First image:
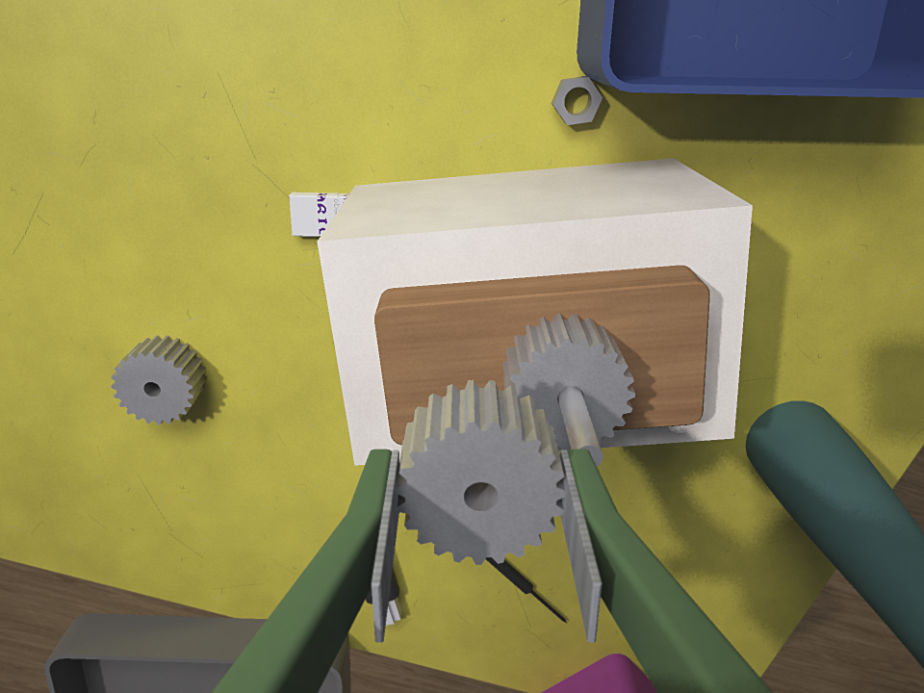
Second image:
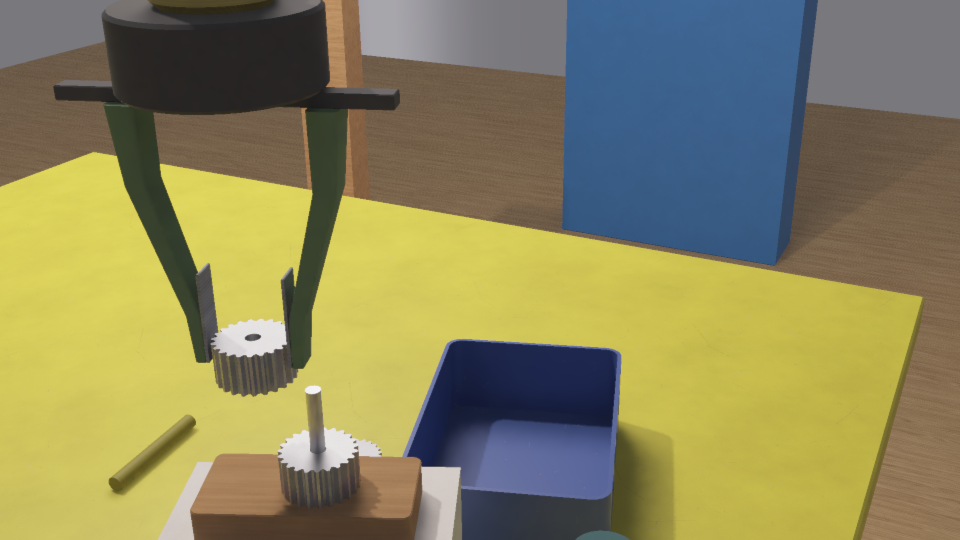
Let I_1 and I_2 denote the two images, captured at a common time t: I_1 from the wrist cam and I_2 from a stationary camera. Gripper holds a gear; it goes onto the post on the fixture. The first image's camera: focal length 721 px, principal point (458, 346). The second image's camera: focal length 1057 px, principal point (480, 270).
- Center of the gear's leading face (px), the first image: (479, 448)
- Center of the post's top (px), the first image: (588, 457)
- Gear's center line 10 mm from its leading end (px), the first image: (480, 473)
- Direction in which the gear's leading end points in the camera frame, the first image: [0.01, -0.40, 0.92]
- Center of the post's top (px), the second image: (312, 389)
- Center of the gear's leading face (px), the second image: (257, 376)
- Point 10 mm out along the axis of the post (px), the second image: (311, 369)
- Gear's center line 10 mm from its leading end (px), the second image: (254, 355)
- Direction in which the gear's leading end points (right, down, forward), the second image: [0.02, 0.91, 0.40]
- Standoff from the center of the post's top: 2.6 mm
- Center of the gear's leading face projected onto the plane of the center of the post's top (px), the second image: (257, 381)
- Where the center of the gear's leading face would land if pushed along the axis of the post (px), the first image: (479, 442)

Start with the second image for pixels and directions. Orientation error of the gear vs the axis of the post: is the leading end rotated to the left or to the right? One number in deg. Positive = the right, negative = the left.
0

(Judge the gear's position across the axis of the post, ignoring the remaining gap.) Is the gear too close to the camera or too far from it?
Too far

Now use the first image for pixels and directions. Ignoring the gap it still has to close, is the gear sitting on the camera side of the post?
Yes
